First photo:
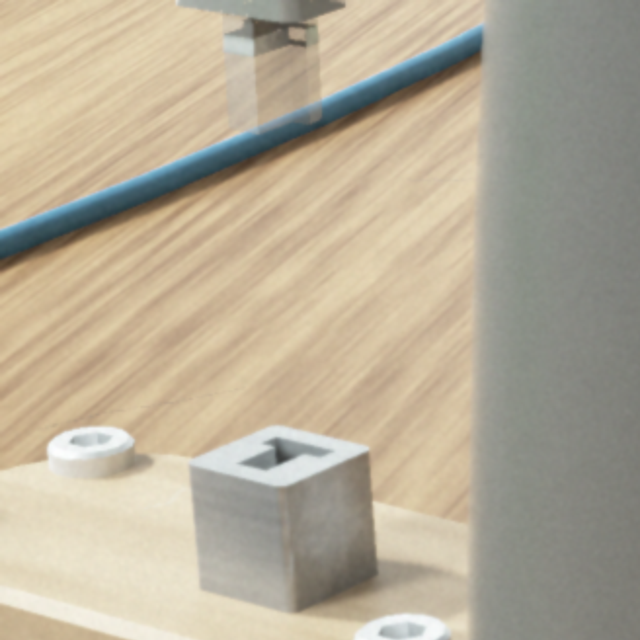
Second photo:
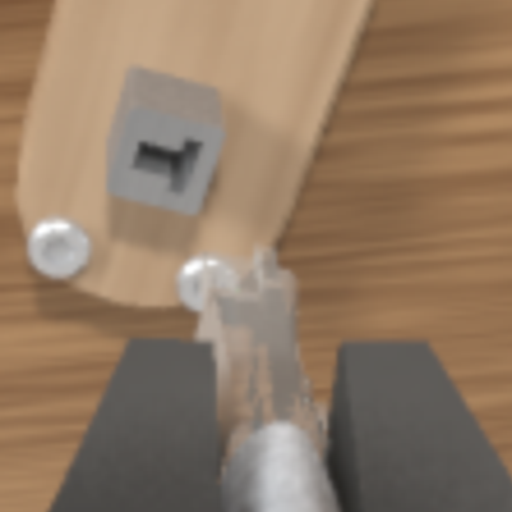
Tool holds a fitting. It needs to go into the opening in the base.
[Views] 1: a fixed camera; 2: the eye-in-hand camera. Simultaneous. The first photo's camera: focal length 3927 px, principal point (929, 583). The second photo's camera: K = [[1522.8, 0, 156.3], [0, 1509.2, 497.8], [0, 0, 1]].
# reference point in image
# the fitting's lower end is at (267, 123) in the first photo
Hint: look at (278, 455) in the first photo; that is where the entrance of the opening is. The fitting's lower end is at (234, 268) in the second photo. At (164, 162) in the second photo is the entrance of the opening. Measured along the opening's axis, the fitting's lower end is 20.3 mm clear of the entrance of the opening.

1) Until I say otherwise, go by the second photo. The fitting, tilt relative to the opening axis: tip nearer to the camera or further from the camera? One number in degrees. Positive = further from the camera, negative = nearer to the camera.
-1.5
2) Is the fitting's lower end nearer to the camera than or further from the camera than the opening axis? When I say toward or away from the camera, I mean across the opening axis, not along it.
Nearer
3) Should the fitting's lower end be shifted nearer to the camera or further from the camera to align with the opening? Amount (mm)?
0.7 mm further
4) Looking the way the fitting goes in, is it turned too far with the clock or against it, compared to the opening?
Against it
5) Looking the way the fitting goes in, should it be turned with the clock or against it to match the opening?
With it
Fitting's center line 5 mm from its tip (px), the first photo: (263, 44)
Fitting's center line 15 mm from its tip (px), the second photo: (252, 386)
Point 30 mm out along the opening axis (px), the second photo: (178, 355)
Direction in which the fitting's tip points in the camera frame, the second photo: [-0.04, -0.64, 0.77]
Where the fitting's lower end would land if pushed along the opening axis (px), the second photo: (218, 148)
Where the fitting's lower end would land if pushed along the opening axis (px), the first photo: (292, 430)
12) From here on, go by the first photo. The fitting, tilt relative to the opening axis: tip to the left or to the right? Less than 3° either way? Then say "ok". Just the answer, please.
ok
